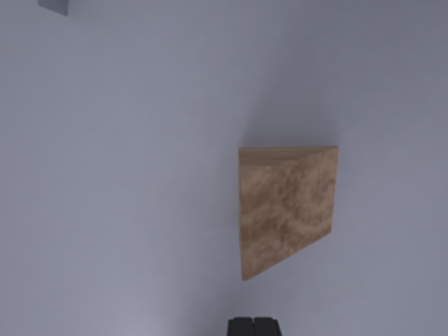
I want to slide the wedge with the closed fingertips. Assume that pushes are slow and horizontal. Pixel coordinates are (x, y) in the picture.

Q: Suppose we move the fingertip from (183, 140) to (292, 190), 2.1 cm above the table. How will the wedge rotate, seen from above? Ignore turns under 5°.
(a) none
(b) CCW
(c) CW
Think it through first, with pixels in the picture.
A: In the picture, it goes mostly right.
The center of mass is at (275, 201). Projected to the push's height, it's at (277, 206).
The push's line passes above the center of mass.
Pushing right, above the center of mass, turns it clockwise.
Answer: c
